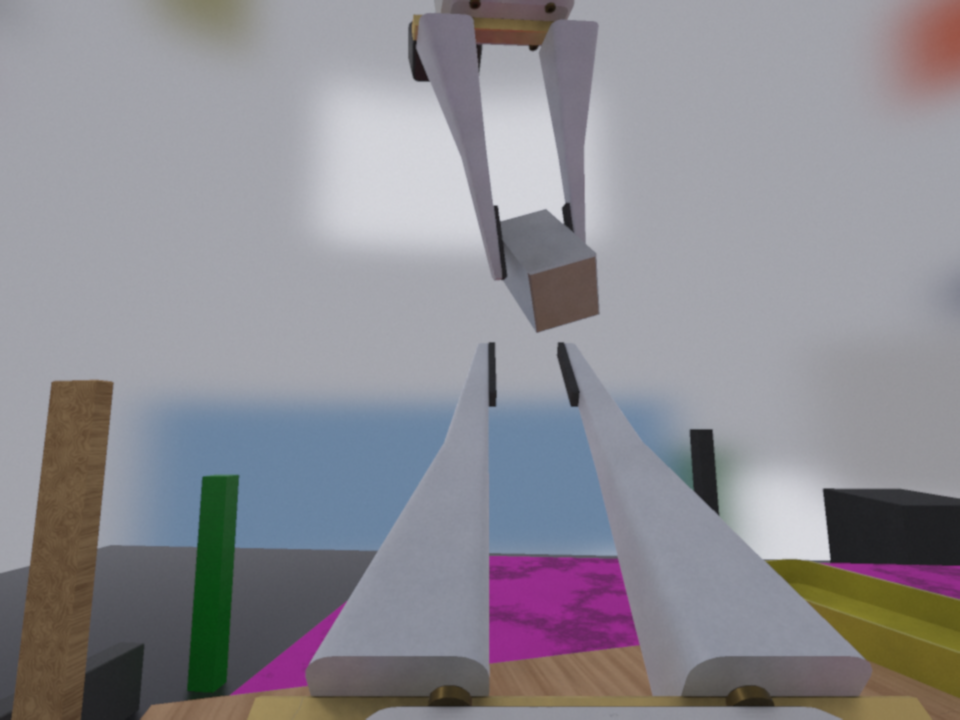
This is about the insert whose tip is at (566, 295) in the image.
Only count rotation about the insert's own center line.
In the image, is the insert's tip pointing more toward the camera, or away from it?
toward

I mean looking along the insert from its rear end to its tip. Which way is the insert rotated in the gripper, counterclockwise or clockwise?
clockwise
